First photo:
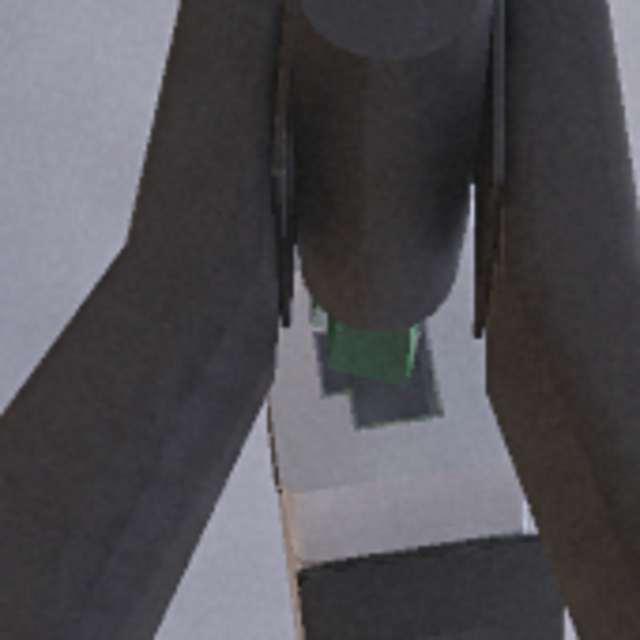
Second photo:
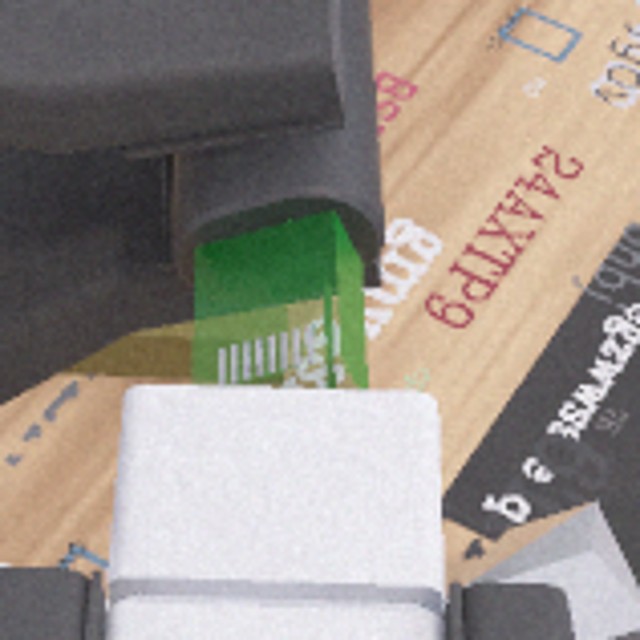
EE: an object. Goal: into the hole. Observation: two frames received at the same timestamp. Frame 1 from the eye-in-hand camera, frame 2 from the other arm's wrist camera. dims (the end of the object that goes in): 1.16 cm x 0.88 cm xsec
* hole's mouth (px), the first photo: (387, 353)
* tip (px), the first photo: (382, 313)
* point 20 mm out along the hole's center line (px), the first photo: (377, 240)
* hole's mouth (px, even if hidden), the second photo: (278, 482)
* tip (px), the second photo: (281, 405)
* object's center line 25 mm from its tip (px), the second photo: (275, 159)
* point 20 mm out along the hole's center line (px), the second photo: (283, 279)
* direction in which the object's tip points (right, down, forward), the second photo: [-0.01, 0.80, -0.59]
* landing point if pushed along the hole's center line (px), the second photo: (279, 482)
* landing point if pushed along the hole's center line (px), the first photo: (386, 352)
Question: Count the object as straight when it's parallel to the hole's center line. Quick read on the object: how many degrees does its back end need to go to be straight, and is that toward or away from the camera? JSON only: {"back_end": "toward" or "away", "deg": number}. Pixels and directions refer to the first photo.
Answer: {"back_end": "away", "deg": 2}
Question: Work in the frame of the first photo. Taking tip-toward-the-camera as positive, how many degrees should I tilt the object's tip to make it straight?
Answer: 2 degrees
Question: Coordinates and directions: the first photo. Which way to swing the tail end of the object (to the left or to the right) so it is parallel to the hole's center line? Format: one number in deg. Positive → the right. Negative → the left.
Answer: -3
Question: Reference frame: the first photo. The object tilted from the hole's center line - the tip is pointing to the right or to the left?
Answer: left
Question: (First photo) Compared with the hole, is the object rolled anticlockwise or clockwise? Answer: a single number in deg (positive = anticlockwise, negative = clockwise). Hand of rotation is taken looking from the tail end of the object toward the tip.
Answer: -21
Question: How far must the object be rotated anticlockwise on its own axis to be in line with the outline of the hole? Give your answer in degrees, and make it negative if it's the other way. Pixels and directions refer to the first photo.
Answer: 21
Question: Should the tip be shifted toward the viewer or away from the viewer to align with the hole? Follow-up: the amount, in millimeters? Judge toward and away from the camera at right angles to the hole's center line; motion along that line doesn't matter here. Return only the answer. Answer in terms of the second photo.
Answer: 0 mm
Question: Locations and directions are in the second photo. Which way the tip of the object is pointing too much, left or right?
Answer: It points too much to the right.
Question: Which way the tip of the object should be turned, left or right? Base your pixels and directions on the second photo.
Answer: It should be turned to the left.
